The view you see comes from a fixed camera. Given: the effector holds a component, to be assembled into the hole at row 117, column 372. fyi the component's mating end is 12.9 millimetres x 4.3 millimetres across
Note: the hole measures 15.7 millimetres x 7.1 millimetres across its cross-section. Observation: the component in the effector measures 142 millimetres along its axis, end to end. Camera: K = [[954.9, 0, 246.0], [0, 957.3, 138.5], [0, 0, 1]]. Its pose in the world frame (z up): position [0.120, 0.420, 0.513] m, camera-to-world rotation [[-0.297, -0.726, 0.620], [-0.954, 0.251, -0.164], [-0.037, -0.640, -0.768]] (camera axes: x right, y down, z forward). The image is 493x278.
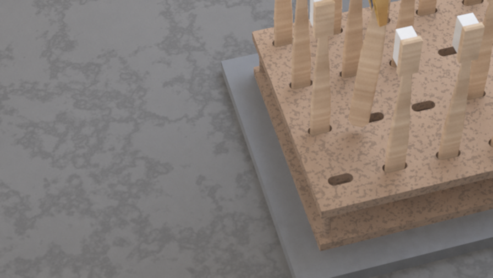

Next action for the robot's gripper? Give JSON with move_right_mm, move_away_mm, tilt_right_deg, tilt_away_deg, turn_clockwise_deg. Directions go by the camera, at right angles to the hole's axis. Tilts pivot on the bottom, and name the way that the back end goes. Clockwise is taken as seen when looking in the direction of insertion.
{"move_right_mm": 8.5, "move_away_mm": 12.4, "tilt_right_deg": -5, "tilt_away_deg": -4, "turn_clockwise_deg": -28}

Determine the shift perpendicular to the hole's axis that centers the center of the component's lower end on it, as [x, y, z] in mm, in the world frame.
[7.5, -13.1, 0.0]

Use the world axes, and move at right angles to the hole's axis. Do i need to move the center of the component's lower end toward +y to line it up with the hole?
no

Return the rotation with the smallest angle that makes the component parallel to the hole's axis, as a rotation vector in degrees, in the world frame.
[-6, -2, 0]

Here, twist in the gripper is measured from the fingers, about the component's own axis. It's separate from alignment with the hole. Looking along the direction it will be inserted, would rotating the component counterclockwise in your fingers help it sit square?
Yes

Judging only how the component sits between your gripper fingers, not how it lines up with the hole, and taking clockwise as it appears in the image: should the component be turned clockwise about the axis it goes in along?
No

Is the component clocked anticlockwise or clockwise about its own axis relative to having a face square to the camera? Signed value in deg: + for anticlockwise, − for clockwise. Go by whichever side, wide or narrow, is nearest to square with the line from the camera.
0
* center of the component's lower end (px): x=357, y=124
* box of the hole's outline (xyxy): [360, 112, 383, 123]
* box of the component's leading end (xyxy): [351, 122, 363, 127]
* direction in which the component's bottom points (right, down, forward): [-0.05, 0.69, 0.73]
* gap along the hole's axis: 6 mm
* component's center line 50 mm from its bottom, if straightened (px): x=362, y=68
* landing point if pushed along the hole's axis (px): x=357, y=131
